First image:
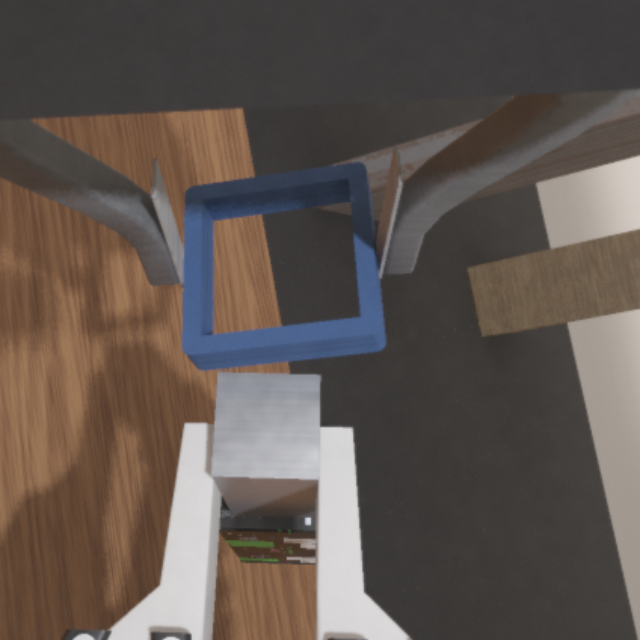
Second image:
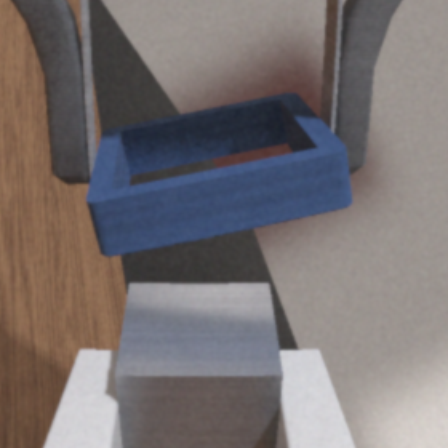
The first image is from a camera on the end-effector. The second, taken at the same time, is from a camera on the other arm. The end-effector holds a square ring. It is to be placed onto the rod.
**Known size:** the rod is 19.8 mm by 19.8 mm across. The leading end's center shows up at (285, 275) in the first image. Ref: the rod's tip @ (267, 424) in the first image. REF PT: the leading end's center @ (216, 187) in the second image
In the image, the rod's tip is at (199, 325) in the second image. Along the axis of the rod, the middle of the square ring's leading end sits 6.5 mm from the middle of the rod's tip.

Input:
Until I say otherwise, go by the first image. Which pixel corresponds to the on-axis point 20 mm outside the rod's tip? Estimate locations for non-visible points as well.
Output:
(262, 397)

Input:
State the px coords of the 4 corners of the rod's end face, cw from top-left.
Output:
(217, 372), (320, 374), (318, 479), (211, 476)

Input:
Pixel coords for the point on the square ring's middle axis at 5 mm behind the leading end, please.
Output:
(280, 263)

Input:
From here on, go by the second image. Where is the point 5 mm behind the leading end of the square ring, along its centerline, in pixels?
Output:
(210, 159)

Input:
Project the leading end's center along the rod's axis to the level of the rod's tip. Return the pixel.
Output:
(216, 223)

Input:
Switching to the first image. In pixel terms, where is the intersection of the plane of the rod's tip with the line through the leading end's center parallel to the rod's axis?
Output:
(286, 287)

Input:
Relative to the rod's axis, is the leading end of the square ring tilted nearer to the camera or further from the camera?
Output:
nearer

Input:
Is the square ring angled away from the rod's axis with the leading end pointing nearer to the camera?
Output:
yes

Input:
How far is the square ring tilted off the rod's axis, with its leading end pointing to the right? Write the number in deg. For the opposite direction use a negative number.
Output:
10

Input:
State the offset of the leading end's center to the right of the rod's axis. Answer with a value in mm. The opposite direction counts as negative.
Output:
5.8

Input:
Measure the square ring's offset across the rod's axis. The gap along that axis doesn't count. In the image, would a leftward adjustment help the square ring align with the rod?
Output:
Yes

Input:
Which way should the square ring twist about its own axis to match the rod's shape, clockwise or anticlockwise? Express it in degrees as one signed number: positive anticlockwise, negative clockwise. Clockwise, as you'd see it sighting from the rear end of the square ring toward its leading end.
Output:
-5

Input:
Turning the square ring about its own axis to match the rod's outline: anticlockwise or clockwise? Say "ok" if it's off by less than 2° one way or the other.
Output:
clockwise

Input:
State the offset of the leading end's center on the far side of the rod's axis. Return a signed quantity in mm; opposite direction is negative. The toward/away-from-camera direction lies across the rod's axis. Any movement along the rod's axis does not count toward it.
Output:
27.4

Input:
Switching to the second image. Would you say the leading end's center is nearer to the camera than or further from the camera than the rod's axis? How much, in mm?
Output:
further, 27.9 mm

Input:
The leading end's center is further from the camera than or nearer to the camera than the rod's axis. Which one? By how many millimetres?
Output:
further, 27.9 mm
